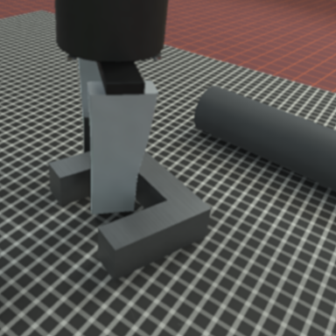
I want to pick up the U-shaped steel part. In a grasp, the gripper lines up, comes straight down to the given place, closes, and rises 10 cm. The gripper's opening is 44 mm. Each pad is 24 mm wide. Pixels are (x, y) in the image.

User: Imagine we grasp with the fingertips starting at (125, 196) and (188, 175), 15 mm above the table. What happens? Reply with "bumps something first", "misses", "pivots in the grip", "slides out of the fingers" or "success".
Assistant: success
